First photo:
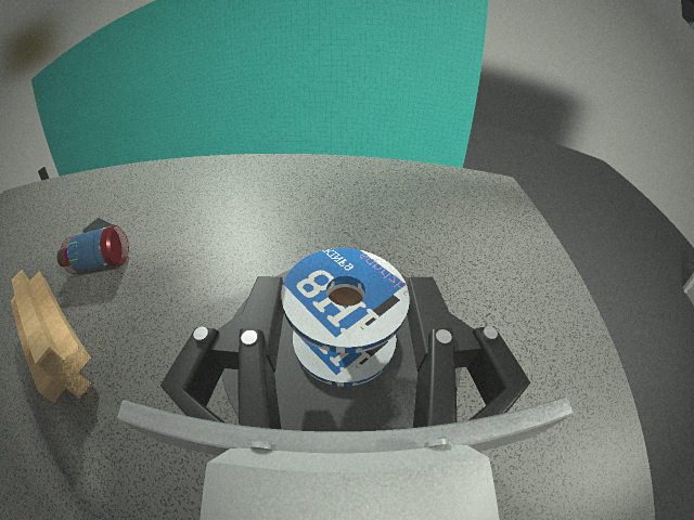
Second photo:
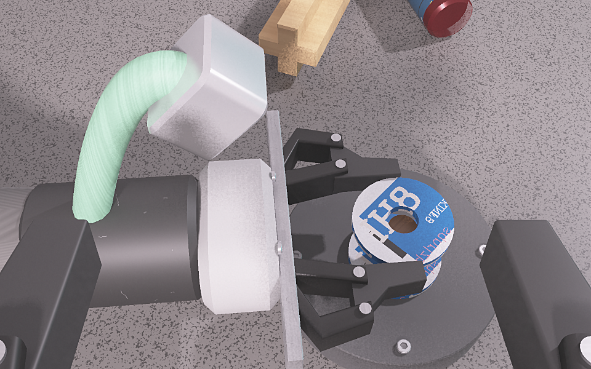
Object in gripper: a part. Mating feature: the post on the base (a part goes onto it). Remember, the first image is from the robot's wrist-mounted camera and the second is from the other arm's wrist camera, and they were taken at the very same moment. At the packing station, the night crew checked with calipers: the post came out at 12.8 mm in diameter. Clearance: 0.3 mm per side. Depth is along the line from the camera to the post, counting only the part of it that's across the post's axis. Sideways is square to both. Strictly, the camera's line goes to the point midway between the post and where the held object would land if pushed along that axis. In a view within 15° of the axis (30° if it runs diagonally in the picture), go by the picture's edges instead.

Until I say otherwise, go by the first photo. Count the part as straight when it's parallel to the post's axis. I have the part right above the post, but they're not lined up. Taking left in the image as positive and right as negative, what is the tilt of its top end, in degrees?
-2.5°
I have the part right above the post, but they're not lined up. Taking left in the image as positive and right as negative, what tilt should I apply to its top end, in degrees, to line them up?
2.5°
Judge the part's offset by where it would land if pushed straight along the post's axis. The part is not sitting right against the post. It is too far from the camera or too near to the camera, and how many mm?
Too near to the camera, by 1 mm.
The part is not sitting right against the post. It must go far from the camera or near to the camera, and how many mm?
Far from the camera, by 1 mm.
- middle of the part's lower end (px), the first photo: (345,298)
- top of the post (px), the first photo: (345,300)
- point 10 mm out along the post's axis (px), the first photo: (345,280)
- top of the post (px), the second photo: (403,227)
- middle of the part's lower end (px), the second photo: (401,224)
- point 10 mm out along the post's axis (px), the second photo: (407,214)
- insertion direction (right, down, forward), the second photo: [-0.02, 0.58, 0.81]
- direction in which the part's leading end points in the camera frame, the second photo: [0.00, 0.55, 0.84]
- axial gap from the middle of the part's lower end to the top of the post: 2 mm
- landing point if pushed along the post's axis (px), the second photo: (400,227)
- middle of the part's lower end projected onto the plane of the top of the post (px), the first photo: (345,302)
